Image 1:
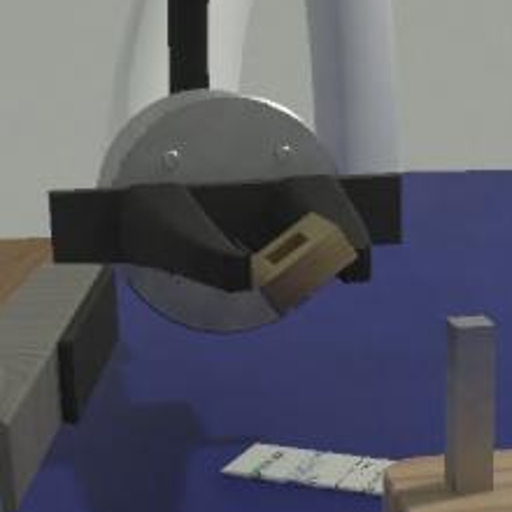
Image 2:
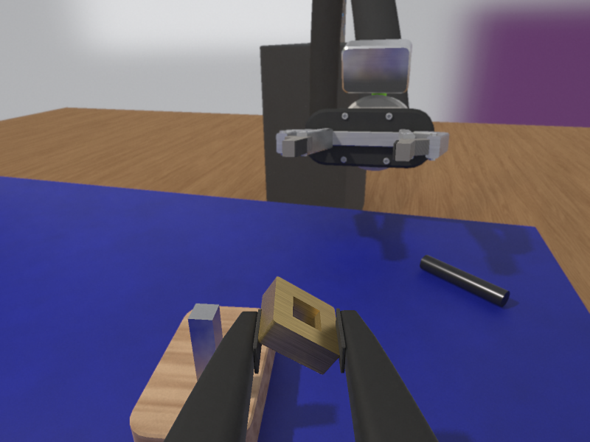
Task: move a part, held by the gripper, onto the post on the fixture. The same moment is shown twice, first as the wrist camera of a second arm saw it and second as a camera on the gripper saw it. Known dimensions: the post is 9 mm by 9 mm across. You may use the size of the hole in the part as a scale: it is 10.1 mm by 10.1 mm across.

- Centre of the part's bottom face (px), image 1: (307, 276)
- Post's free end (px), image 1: (470, 321)
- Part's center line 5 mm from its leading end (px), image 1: (295, 260)
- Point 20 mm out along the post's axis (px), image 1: (471, 234)
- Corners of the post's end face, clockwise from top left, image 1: (445, 317), (483, 315), (495, 324), (457, 327)
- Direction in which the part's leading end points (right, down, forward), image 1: [0.55, 0.76, 0.34]
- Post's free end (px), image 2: (203, 311)
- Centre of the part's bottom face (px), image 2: (291, 332)
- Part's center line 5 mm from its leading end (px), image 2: (300, 321)
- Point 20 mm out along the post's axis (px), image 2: (197, 264)
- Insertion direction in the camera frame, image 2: [0.01, 0.91, 0.41]
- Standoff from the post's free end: 8.4 mm
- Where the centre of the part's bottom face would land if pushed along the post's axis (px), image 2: (291, 354)
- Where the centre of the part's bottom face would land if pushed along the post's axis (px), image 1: (308, 311)
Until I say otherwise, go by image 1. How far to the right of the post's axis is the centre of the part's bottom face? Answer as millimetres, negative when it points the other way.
-37.7
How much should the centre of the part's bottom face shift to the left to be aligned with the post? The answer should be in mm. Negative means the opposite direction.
-37.7
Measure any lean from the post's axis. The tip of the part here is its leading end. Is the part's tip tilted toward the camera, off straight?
No.
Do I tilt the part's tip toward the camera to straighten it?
Yes.
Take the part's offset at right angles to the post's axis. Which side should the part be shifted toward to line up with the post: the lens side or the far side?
the lens side
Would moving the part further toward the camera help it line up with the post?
Yes
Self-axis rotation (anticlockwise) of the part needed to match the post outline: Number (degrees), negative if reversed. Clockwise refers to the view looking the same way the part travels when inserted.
-6
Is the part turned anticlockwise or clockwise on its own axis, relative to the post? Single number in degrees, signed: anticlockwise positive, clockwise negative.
6
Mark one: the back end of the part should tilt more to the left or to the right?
right
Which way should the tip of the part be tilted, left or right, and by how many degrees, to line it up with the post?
Left, 32 degrees
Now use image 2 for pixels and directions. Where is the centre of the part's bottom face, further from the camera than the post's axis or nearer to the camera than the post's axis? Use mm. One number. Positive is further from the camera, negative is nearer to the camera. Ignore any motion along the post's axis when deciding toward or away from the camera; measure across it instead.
-27.1
